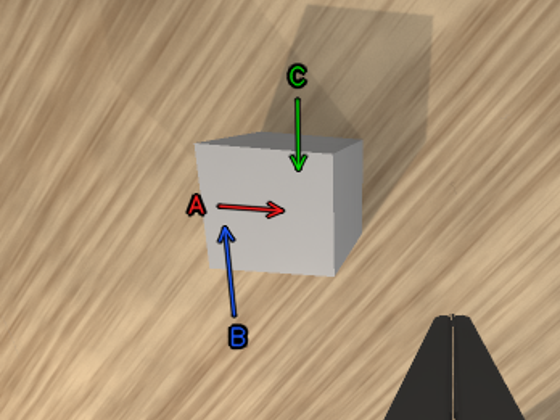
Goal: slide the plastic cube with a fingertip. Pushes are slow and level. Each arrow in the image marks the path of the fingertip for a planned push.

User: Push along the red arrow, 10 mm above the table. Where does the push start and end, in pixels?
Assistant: From (219, 206) to (281, 210)

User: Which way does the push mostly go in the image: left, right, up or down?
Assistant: right

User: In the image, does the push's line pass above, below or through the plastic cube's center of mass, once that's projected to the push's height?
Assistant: Below it

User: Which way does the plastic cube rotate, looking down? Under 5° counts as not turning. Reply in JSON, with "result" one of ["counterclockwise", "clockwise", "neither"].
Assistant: {"result": "counterclockwise"}
